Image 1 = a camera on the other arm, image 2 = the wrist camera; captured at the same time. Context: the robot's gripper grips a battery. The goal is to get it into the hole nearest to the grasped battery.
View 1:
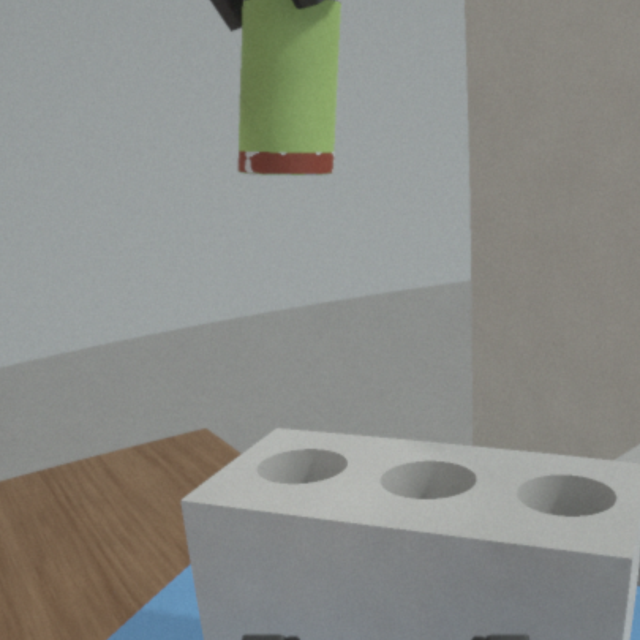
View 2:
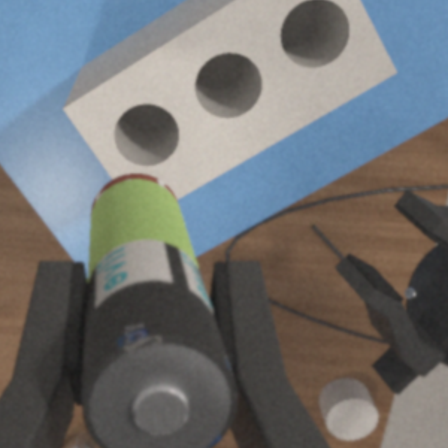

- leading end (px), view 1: (285, 172)
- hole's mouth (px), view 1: (302, 465)
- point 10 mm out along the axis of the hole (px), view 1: (298, 426)
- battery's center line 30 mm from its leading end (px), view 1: (290, 39)
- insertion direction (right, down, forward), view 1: [0.04, 0.90, 0.43]
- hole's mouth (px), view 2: (146, 135)
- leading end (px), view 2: (135, 215)
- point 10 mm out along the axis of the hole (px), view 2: (146, 145)
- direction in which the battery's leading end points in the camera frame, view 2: [-0.07, -0.29, 0.95]
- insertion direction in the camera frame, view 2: [0.00, -0.35, 0.94]
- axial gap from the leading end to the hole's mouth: 6.9 cm
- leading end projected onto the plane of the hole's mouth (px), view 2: (139, 127)
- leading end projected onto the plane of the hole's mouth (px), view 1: (306, 460)
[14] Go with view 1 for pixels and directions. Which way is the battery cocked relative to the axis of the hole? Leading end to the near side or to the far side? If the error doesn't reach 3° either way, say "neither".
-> neither
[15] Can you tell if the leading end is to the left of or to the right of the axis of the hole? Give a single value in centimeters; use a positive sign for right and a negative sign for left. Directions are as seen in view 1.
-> +0.1
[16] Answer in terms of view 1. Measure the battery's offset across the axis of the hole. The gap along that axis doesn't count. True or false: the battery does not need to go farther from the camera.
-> True
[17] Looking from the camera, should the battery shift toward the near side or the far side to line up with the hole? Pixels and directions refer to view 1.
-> Near side
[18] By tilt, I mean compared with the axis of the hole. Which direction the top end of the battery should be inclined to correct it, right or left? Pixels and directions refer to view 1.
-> It should be inclined to the left.
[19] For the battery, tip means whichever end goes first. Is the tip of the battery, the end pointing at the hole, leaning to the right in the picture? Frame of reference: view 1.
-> No
